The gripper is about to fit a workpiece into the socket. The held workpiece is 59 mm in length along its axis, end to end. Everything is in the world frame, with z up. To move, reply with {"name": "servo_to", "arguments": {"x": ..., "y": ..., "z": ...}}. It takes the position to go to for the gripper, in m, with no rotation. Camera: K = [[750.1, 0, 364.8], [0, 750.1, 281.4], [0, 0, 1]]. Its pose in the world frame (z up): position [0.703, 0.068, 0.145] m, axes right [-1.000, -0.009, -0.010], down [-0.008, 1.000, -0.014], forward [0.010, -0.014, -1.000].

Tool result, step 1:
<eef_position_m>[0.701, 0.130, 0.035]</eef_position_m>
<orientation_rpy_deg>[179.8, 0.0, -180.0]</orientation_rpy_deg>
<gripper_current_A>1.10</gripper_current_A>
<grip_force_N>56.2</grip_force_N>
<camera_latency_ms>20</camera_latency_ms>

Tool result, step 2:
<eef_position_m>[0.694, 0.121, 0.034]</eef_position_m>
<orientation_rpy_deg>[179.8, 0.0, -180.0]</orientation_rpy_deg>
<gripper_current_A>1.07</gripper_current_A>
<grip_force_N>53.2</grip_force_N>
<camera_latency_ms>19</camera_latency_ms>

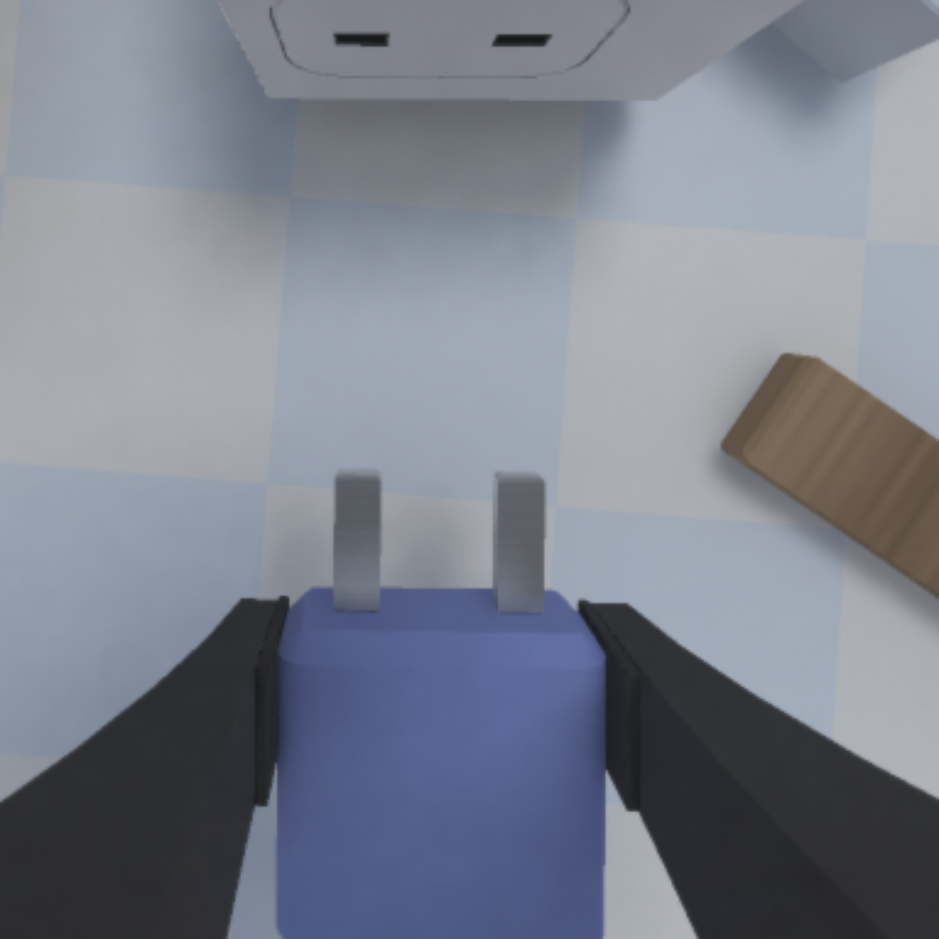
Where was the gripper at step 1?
[0.701, 0.130, 0.035]
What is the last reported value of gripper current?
1.07 A
